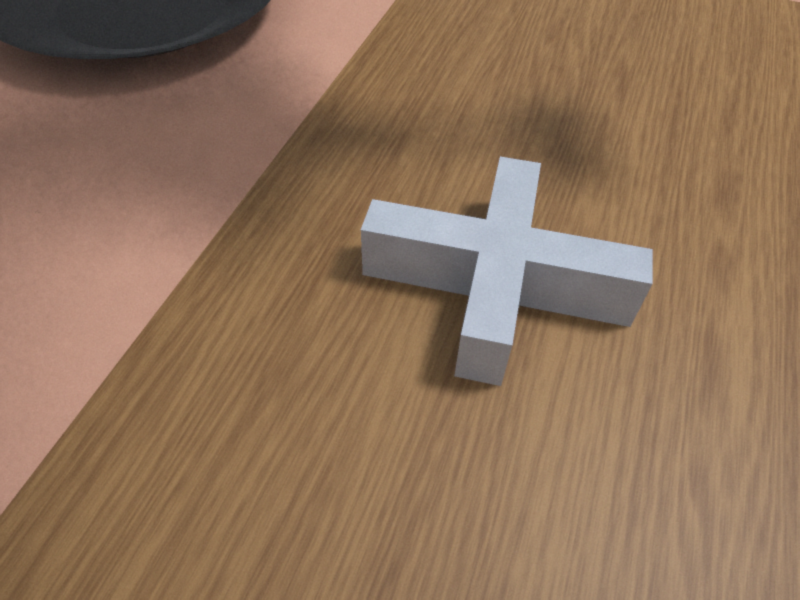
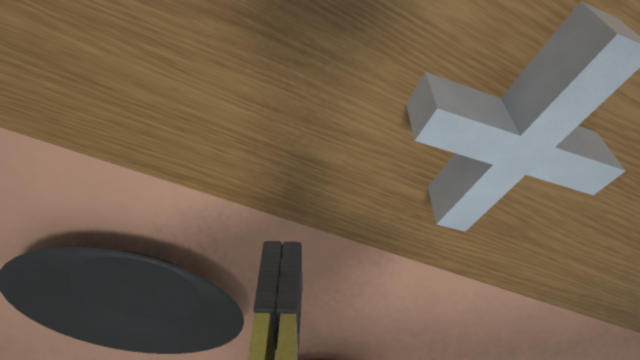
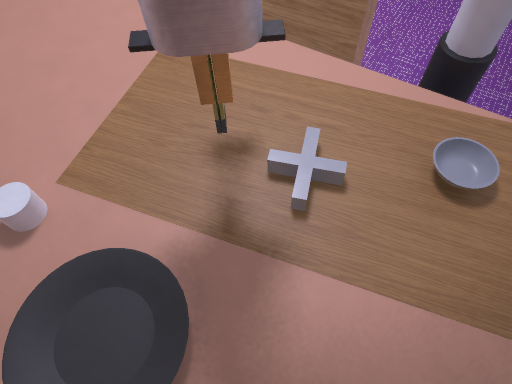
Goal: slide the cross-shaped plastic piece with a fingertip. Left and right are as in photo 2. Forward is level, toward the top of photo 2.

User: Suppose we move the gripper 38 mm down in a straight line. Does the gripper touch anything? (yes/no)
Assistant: no
